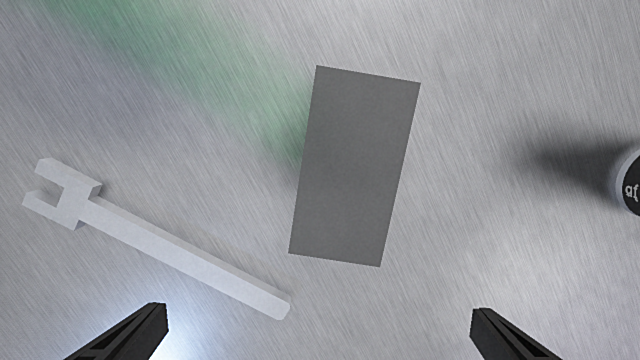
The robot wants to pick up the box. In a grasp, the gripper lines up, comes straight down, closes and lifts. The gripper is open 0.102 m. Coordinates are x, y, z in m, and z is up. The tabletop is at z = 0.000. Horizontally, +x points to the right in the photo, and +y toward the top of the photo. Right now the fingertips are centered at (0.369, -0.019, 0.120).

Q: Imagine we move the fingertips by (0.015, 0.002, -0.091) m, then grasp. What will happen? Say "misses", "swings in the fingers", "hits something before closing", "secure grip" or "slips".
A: misses
